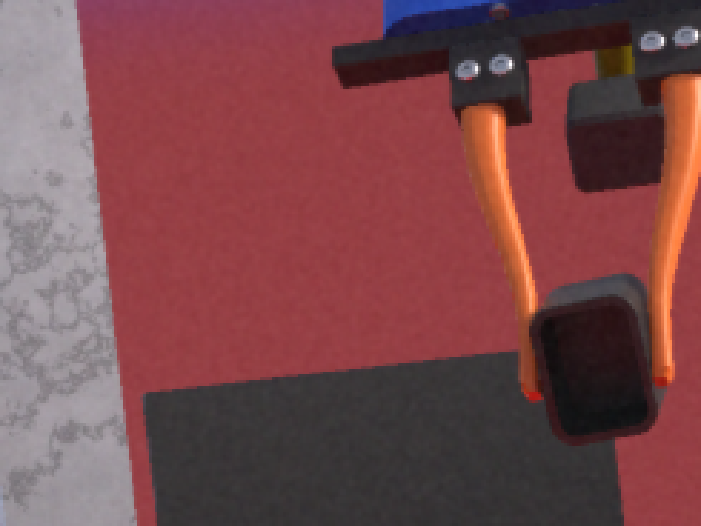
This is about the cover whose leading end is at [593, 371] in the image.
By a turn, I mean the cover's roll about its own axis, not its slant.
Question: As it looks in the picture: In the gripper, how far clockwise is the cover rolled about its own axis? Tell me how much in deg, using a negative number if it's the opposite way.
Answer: -5

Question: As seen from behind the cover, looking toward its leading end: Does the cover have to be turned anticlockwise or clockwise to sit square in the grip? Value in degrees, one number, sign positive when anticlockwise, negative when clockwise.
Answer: 5

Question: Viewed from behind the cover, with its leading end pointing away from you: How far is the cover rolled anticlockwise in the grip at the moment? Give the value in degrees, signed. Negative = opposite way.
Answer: -5

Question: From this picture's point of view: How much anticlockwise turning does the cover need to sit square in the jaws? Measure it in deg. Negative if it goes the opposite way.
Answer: -5
